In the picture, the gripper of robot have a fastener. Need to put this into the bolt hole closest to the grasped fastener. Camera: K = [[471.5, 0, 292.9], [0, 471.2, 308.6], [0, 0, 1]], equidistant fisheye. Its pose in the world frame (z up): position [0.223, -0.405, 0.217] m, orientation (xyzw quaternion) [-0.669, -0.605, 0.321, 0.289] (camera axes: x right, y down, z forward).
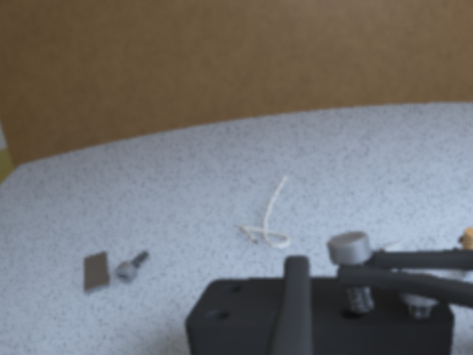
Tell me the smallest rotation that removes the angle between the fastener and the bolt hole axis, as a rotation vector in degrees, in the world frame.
[-11, 1, -3]
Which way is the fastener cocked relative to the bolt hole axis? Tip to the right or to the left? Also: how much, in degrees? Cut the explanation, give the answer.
11° right
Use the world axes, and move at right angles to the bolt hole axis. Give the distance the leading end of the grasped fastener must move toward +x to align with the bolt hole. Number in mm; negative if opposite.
-1.7
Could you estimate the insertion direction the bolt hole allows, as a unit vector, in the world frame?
[0.23, -0.03, -0.97]
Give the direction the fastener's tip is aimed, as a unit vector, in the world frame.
[0.25, 0.16, -0.96]
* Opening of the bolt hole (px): (351, 313)
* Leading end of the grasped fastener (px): (362, 308)
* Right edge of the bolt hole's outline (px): (362, 313)
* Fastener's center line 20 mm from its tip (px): (353, 269)
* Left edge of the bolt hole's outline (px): (340, 313)
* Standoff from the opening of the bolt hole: 3.2 mm
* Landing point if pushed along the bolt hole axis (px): (362, 314)
